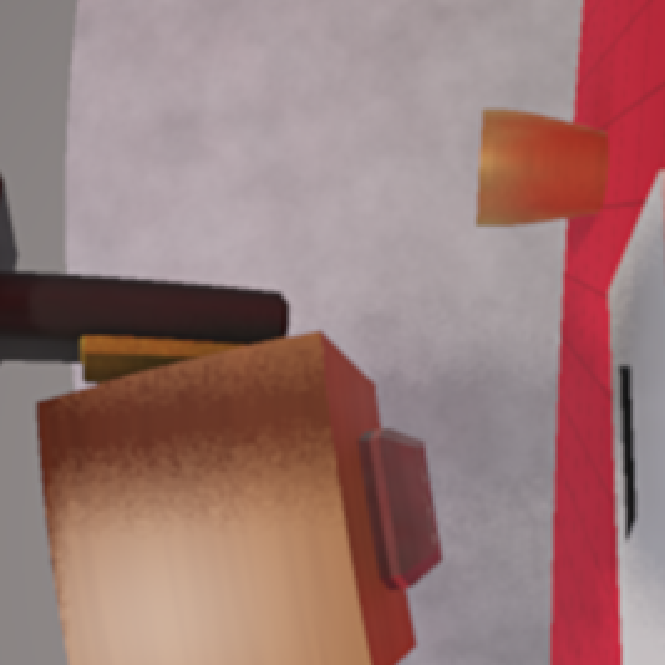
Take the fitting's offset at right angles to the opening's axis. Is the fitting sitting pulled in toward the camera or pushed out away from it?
Pushed out away from the camera, 6 mm.

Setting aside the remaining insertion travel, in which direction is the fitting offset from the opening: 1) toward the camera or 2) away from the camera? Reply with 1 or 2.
2

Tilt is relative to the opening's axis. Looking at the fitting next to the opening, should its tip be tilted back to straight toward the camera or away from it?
Its tip should be tilted back away from the camera.

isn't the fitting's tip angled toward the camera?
yes

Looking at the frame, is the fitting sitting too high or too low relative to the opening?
Too low

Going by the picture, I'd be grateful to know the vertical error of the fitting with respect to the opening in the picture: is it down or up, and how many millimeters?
Down, 8 mm

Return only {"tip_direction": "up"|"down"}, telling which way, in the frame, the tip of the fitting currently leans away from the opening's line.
{"tip_direction": "up"}
